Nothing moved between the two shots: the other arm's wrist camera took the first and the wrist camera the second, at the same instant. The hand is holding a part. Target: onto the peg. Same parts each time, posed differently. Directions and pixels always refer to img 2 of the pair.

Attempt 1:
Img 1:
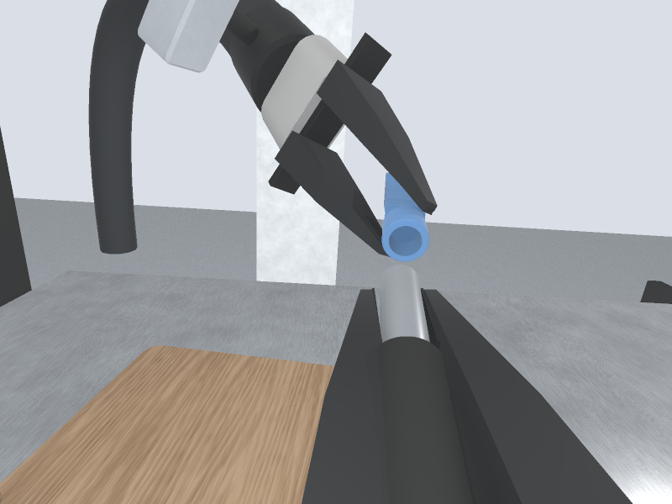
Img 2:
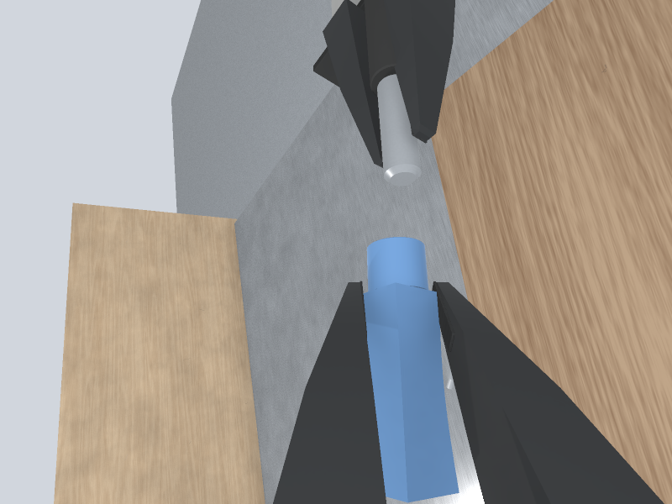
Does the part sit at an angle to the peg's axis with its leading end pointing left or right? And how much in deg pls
1° right
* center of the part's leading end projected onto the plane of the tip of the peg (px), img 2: (389, 180)

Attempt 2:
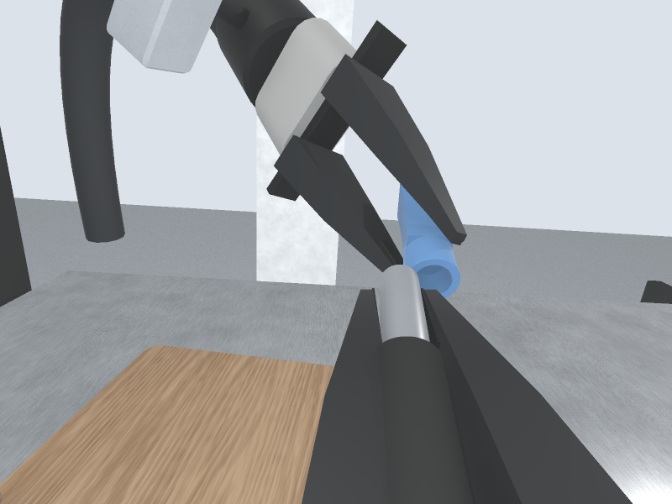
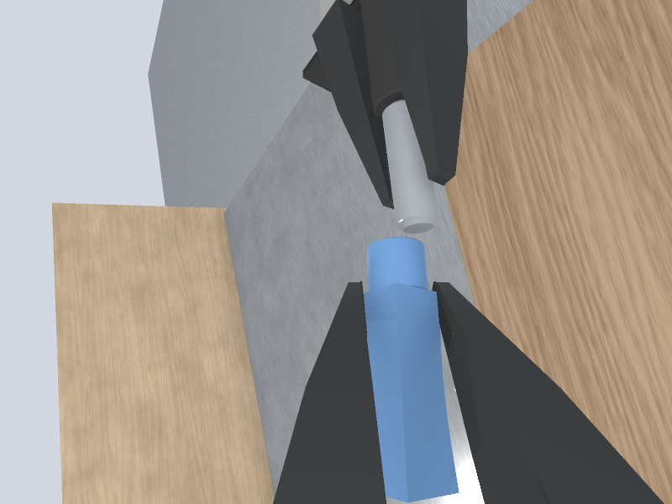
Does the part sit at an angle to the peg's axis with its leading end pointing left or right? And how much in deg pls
3° right
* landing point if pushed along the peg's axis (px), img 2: (394, 240)

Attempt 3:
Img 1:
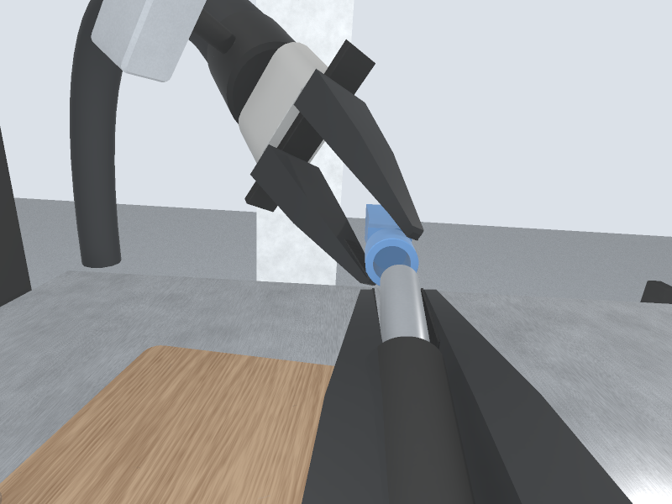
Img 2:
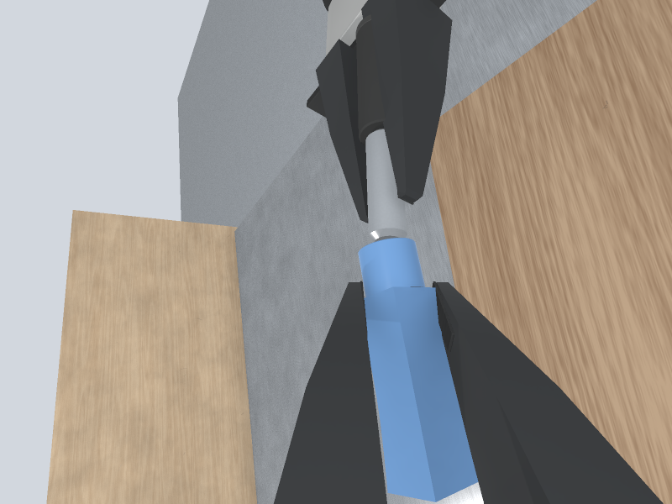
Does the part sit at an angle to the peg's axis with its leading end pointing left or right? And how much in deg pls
8° left
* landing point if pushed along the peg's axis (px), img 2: (385, 236)
